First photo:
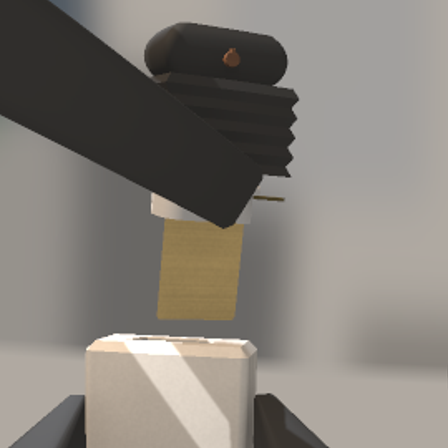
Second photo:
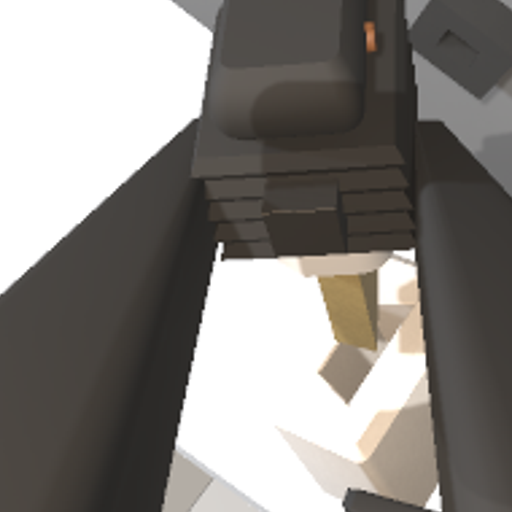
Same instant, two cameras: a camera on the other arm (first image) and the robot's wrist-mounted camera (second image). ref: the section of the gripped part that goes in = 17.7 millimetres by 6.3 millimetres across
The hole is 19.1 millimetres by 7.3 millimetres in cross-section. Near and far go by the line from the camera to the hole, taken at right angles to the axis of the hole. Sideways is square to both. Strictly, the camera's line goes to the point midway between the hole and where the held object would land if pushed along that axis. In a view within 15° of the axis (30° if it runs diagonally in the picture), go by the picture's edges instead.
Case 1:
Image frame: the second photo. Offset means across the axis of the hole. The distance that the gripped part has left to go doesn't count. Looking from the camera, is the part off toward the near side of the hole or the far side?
Far side
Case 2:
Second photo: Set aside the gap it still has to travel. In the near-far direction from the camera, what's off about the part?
It's too far from the camera.
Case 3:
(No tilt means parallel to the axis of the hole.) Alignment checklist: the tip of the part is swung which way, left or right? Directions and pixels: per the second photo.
left
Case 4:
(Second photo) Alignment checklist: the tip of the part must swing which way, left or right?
right
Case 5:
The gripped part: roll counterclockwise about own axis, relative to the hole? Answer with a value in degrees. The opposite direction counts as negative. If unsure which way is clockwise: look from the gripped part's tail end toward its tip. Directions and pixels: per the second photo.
32
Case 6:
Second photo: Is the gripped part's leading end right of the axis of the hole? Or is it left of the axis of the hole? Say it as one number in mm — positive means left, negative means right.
-2
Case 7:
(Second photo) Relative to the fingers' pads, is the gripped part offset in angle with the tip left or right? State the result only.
Right
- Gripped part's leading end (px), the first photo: (191, 316)
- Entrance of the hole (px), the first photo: (173, 339)
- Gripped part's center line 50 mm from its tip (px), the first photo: (212, 83)
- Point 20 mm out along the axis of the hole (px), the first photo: (176, 246)
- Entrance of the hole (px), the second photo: (362, 344)
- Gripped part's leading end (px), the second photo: (358, 306)
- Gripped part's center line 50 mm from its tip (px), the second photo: (300, 70)
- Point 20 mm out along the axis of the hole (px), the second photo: (321, 270)
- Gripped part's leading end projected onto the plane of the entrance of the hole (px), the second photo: (367, 324)
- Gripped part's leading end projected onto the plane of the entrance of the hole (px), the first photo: (190, 339)
